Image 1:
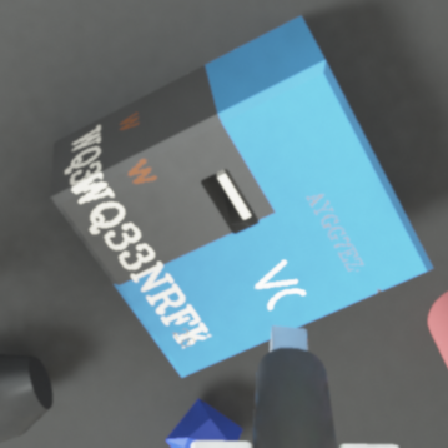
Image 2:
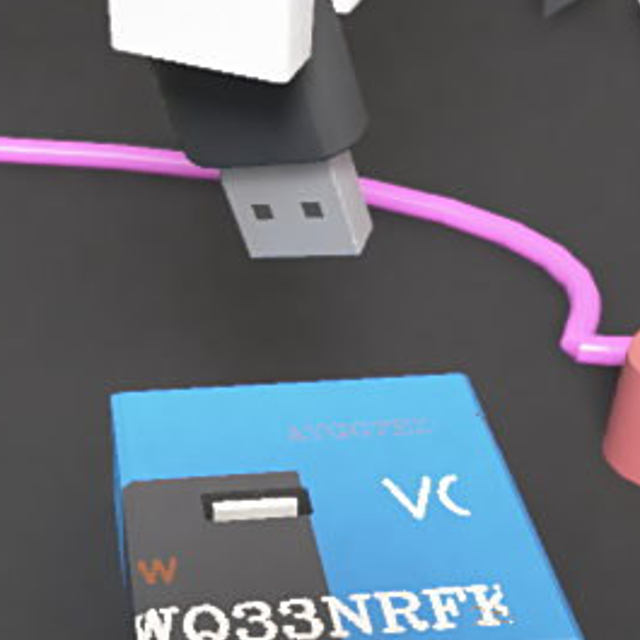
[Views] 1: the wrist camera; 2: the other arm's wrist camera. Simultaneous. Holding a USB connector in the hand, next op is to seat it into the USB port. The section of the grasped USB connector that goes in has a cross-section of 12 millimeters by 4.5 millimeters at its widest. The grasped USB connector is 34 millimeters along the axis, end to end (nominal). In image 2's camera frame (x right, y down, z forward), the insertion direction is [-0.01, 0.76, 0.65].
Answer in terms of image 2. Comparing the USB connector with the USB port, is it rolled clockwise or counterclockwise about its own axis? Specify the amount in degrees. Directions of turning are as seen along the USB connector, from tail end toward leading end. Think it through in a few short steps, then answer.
Across its leading end, its midline runs from (258,245) to (367,241)
Matched to the USB port, that would run from (254,264) to (369,222)
So it's rolled about 31° clockwise
Final answer: Clockwise, 31 deg
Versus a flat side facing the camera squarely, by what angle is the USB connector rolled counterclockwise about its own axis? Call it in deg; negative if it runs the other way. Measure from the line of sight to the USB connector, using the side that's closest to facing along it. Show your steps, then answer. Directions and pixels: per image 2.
Across its leading end, its midline runs from (258,245) to (367,241)
Square to the camera, that would run from (254,264) to (368,222)
So it's rolled about 31° clockwise
Final answer: -31
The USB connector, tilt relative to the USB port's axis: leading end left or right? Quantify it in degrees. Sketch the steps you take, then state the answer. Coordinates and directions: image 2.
Leading end at (311,243)
10 mm back along its center line: (282,159)
If it were straight, that would be at (318,151)
The difference has a component of 35.6 px left
At about 10.55 px/mm, that's 35.6 / 10.55 = 3.4 mm
Its tail end leans asin(3.4 / 10) = 20° that way, so its leading end points right
Final answer: Right, 20 deg
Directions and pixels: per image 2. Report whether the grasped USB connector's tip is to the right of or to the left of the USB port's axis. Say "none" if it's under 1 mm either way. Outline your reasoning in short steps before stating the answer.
Leading end at (311,243), USB port at (257,503)
Gap along the axis ≈ 33.5 mm
Pushed straight in, it lands at (292,497)
Its miss has a component of 34.7 px right
Scale that way ≈ 8.72 px/mm
Offset = 34.7 / 8.72 = 4.0 mm
Final answer: Right
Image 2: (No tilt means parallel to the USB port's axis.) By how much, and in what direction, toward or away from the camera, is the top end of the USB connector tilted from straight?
5° toward the camera
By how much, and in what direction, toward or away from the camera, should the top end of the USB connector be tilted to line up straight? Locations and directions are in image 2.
5° away from the camera
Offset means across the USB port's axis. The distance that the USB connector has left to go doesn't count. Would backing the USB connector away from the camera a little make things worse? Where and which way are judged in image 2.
Yes
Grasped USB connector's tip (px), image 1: (285,369)
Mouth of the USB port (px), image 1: (230,202)
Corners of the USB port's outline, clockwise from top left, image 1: (199,181), (226,167), (260,222), (233,235)
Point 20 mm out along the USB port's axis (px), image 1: (250,282)
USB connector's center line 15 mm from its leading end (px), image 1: (289,431)
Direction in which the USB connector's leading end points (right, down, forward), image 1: [0.17, -0.16, 0.97]
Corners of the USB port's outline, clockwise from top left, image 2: (200,493), (306,486), (314,514), (205,521)
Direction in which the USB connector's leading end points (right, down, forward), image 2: [0.33, 0.68, 0.65]
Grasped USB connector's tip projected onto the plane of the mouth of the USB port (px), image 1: (246,218)
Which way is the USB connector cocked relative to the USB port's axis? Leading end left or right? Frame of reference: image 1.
Right
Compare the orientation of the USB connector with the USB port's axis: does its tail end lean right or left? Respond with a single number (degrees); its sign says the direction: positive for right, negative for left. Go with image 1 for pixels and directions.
-6
